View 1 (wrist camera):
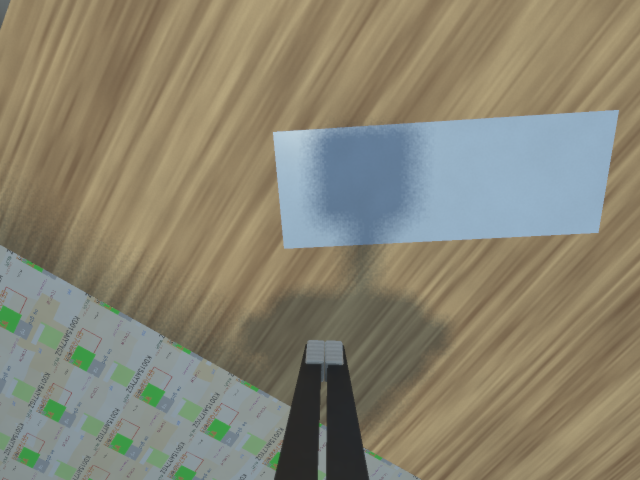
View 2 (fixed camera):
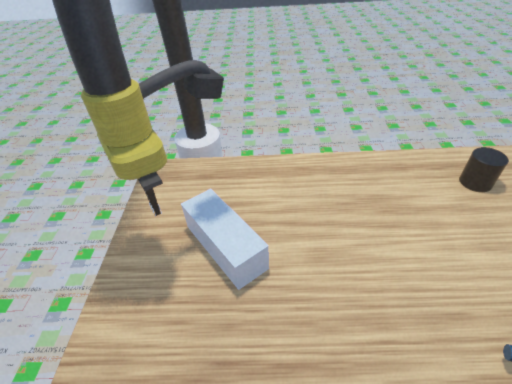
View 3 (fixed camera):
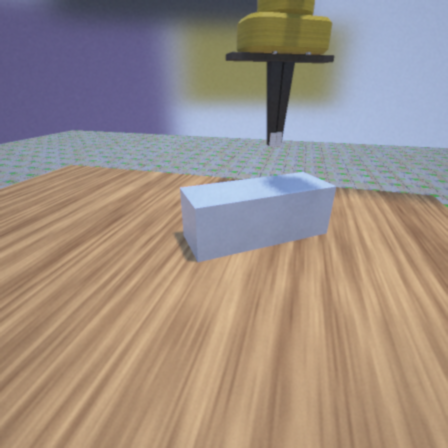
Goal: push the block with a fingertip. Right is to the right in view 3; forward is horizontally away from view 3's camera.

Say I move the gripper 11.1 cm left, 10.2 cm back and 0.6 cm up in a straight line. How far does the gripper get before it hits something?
All the way
